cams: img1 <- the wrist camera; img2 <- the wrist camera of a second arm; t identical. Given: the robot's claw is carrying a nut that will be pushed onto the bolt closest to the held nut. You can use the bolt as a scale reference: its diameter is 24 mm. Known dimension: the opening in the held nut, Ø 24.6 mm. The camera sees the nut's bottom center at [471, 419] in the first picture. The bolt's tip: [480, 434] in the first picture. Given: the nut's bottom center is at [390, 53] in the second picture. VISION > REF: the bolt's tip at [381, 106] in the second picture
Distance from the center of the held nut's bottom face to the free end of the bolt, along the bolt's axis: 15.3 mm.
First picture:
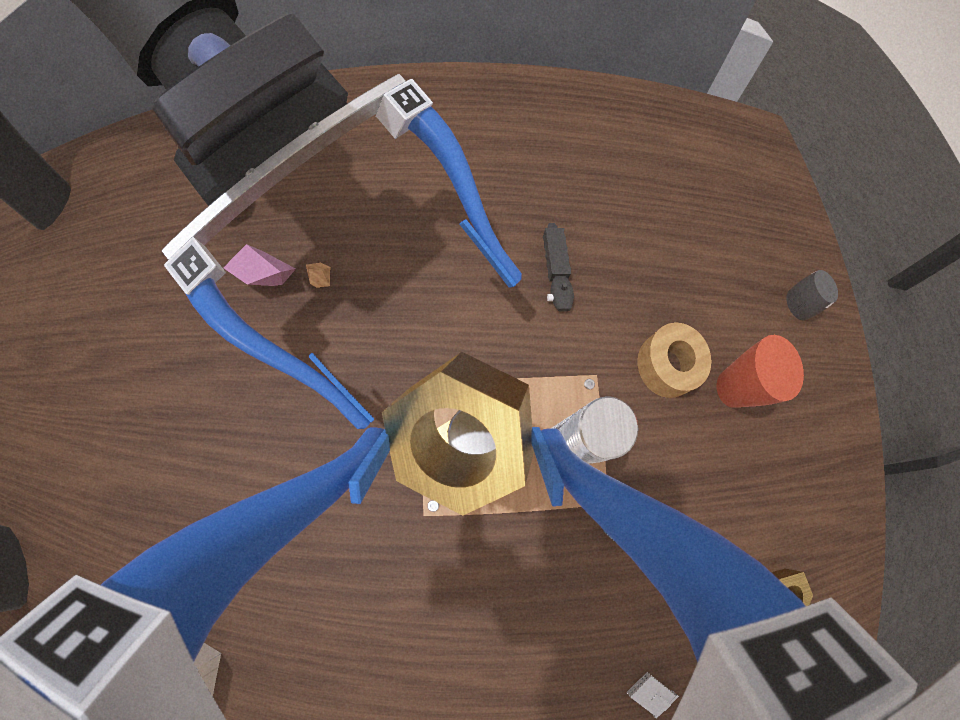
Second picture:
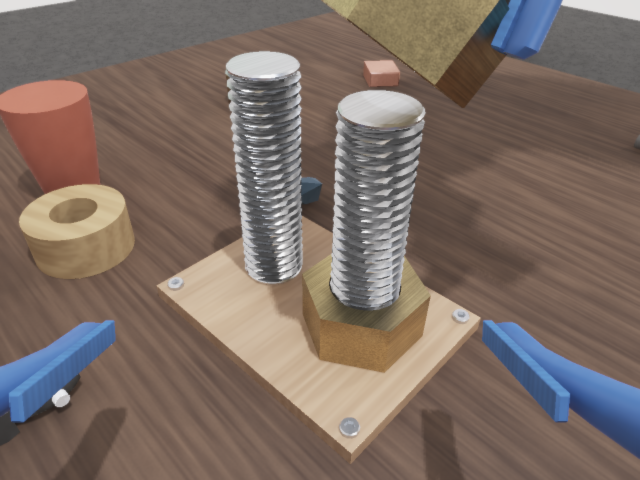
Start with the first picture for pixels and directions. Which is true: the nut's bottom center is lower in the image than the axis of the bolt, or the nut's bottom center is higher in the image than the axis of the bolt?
Higher
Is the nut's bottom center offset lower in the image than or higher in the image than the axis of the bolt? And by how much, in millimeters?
Higher, 3.1 mm
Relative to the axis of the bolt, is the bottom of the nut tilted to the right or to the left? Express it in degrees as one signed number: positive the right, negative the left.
+15
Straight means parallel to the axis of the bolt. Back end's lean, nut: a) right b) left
b
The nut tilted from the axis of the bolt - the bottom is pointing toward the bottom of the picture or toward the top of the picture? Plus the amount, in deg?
Up, 32°
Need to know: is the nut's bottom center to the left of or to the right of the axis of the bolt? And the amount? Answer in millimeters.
Left, 3.6 mm
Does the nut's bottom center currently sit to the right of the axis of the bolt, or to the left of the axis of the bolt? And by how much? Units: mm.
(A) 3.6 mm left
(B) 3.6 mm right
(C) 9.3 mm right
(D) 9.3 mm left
A
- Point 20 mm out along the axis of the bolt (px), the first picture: [483, 427]
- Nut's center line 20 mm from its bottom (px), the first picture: [452, 449]
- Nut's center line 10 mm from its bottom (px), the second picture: [416, 15]
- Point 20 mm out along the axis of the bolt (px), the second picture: [388, 26]
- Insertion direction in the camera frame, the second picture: [-0.01, 0.79, 0.61]
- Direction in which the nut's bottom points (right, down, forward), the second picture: [-0.57, 0.74, 0.35]
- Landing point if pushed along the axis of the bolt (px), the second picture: [384, 113]
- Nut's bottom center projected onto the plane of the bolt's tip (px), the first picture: [470, 426]
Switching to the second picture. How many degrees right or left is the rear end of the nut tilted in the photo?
32° right.
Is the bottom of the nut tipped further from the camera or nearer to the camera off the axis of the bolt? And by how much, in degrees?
Nearer, 18°
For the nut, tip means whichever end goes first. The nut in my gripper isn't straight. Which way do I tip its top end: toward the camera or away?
Toward the camera.
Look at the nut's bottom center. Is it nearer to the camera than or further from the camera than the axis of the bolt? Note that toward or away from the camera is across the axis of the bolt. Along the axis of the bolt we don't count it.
Nearer
